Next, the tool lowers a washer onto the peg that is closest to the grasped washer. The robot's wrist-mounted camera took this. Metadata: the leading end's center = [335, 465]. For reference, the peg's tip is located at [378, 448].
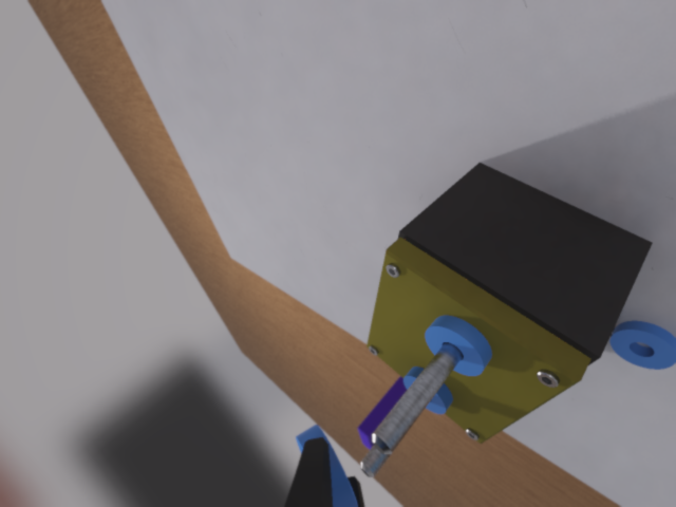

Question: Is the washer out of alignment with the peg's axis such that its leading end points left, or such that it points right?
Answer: Right
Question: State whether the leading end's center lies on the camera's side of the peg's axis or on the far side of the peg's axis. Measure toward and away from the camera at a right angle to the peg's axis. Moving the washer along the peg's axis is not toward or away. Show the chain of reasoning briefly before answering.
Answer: Leading end at [335, 465], peg at [378, 448]
Gap along the axis ≈ 11.9 mm
Pushed straight on, it lands at [366, 427]
Its miss has a component of 6.2 px towards the camera
Scale that way ≈ 0.88 px/mm
Offset = 6.2 / 0.88 = 7.0 mm
Final answer: Camera's side
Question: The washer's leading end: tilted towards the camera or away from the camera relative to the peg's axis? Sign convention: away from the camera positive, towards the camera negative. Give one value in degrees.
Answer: 0
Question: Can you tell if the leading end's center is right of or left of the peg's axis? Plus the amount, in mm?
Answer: 5.6 mm left
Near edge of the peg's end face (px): [379, 446]
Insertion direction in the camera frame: [0.68, -0.55, 0.48]
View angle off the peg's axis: 77 degrees
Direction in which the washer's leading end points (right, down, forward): [0.86, -0.36, 0.36]
